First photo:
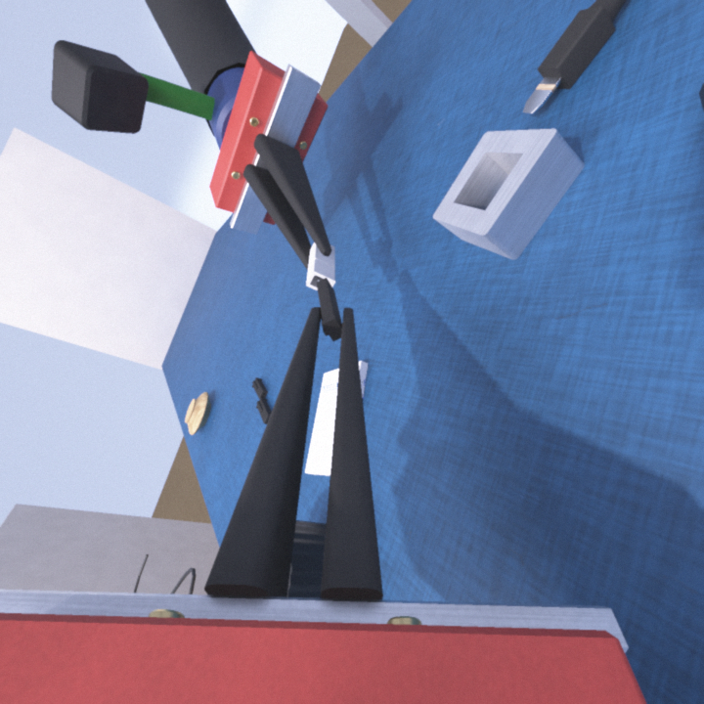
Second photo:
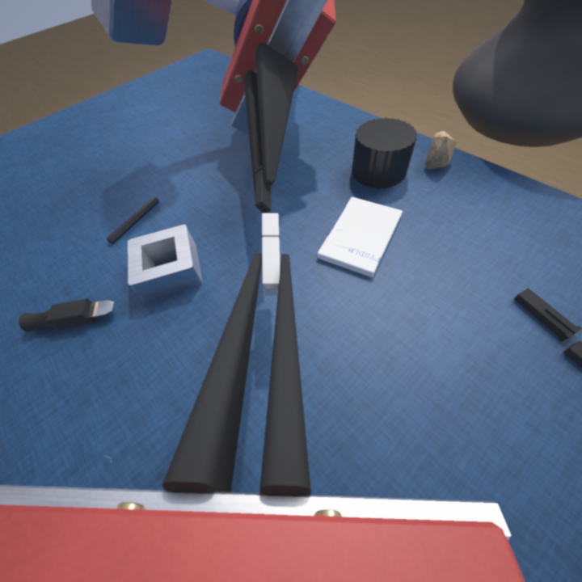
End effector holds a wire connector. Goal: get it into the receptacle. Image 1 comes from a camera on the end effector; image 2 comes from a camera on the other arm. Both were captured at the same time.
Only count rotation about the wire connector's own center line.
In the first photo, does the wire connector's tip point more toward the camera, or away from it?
Away

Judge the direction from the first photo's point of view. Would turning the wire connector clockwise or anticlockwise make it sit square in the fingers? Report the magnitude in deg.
25° clockwise

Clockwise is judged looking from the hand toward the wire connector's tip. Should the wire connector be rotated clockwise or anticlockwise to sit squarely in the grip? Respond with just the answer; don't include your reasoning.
Clockwise

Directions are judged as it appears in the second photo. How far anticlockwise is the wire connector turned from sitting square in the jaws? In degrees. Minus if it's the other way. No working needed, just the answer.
-25

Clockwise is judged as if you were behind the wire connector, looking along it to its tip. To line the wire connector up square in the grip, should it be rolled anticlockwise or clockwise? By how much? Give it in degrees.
25° clockwise
